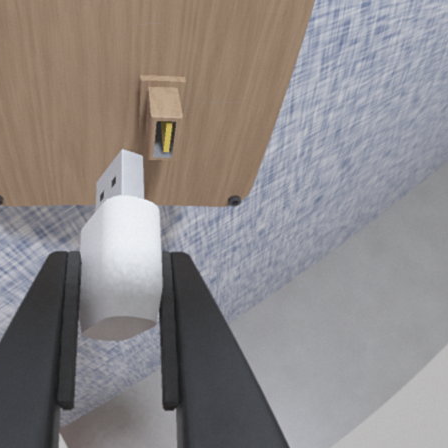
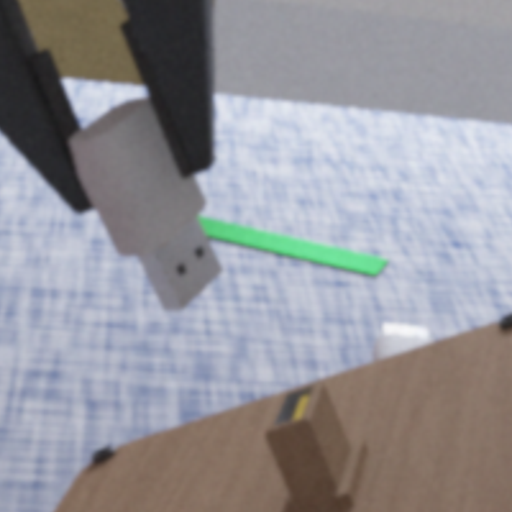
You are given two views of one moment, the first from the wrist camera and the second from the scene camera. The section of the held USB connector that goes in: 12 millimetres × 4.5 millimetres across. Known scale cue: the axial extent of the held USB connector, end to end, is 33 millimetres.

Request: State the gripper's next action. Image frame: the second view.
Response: Swing the held USB connector's rear end 2 degrees right and 6 degrees farther from the camera, pivoting on its leading end. Twist it 26 degrees counterclockwise, as seen from its rear end. Move the held USB connector 7.4 mm right and 13.0 mm closer to the camera. Then slide it straight in.
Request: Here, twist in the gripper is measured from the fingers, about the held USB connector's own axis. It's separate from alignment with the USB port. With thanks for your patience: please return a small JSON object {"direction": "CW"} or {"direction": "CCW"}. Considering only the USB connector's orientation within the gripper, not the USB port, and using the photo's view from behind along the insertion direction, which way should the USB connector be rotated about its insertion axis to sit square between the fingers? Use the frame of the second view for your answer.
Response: {"direction": "CCW"}
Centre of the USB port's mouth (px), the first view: (164, 140)
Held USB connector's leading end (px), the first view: (118, 169)
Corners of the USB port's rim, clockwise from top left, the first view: (156, 120), (176, 121), (171, 157), (153, 157)
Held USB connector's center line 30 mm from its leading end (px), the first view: (117, 314)
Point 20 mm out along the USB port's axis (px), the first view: (170, 199)
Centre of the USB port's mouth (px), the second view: (293, 405)
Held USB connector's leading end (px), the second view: (194, 291)
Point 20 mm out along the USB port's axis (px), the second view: (247, 294)
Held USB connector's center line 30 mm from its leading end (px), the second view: (117, 133)
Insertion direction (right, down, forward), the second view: [0.34, 0.92, 0.21]
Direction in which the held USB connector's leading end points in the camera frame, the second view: [0.34, 0.88, 0.32]
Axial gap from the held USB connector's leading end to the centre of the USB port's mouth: 20.6 mm
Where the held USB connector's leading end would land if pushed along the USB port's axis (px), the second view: (241, 401)
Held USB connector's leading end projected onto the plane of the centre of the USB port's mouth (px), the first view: (119, 108)
